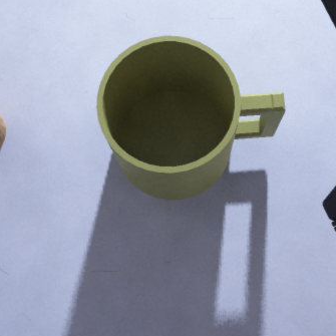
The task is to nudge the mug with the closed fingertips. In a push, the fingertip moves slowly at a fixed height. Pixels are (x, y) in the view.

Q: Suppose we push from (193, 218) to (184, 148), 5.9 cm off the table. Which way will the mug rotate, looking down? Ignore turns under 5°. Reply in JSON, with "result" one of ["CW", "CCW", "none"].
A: {"result": "none"}
